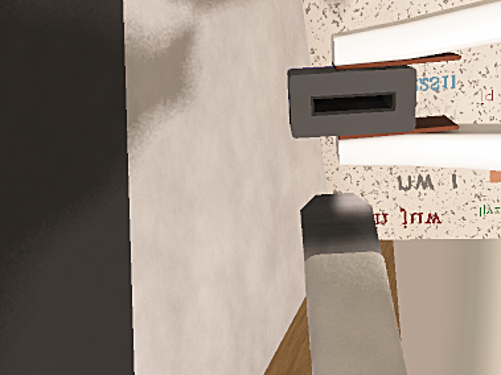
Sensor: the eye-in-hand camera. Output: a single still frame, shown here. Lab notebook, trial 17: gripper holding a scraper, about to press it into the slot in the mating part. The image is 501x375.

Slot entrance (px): (353, 103)
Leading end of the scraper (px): (333, 195)
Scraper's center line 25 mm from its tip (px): (341, 247)
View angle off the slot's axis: 9 deg

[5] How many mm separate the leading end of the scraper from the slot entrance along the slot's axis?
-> Unclear when looking along the axis: roughly 0 to 13 mm. A side view would help.
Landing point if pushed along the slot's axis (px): (333, 194)
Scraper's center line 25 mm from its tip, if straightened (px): (341, 217)

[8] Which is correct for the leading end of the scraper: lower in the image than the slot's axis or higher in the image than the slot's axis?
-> Lower

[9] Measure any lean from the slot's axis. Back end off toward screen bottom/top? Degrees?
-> Toward screen bottom, 20°

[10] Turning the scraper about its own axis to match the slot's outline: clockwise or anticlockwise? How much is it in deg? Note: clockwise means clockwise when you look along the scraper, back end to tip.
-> 0 deg

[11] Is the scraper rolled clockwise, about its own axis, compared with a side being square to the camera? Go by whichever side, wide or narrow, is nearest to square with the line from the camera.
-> Yes
